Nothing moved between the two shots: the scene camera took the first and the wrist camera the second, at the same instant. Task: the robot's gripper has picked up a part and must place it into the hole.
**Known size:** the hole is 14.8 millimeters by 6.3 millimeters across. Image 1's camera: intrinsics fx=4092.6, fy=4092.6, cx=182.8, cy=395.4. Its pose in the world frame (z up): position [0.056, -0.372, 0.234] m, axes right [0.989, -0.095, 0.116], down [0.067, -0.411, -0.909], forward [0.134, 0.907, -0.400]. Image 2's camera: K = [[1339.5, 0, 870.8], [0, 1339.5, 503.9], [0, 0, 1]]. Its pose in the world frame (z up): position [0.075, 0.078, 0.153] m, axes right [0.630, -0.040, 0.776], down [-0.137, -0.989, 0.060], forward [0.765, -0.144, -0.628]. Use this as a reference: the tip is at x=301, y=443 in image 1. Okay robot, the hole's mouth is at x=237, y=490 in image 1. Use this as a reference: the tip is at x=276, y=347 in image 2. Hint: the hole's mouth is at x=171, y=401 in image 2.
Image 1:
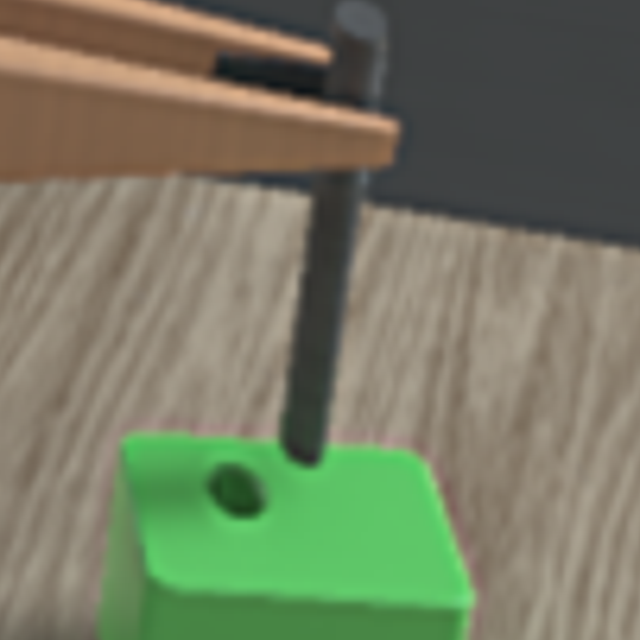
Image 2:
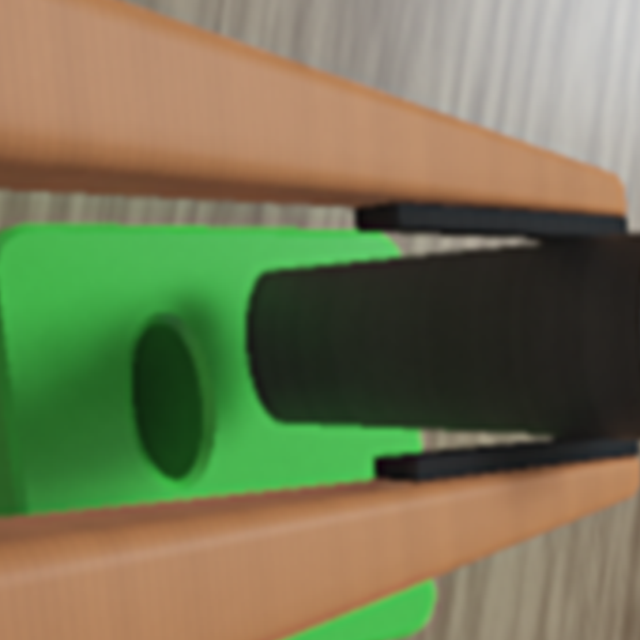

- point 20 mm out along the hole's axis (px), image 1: x=257, y=340
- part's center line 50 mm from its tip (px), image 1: x=356, y=57
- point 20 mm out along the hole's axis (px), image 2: x=280, y=404
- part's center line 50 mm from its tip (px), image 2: x=631, y=337
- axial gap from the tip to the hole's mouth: 5 mm
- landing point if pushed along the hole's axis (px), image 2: x=251, y=348
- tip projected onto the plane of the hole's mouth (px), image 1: x=297, y=479
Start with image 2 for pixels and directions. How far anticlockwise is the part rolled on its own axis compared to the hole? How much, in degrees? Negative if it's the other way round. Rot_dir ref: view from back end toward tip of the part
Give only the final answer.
-1.2
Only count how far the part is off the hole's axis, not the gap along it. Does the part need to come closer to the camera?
Yes.
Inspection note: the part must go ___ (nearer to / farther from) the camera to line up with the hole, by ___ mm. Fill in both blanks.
Nearer to, 8 mm
